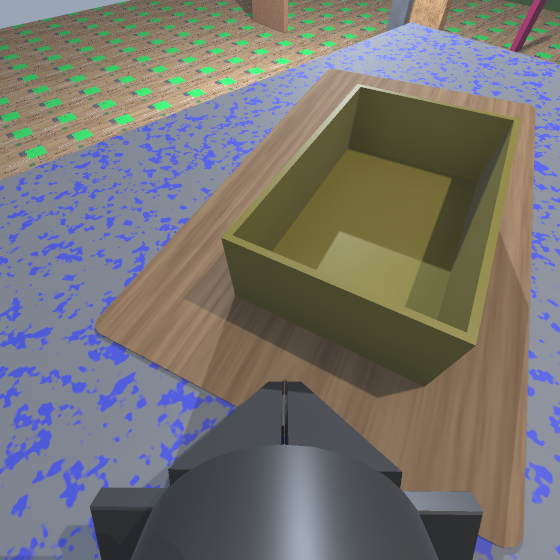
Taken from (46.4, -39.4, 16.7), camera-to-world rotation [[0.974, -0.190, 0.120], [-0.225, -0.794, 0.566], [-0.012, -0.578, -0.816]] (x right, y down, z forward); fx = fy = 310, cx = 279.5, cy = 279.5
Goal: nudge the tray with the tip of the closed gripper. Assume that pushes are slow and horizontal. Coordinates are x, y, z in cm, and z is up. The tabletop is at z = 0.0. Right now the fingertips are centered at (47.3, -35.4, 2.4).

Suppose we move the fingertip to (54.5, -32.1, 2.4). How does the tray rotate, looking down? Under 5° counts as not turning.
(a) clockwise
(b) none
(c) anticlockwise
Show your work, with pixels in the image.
The push goes from (284, 388) to (400, 297).
In the image, it goes mostly right.
The center of mass is at (381, 212). Projected to the push's height, it's at (382, 207).
The push's line passes below the center of mass.
Pushing right, below the center of mass, turns it counterclockwise.
Answer: c
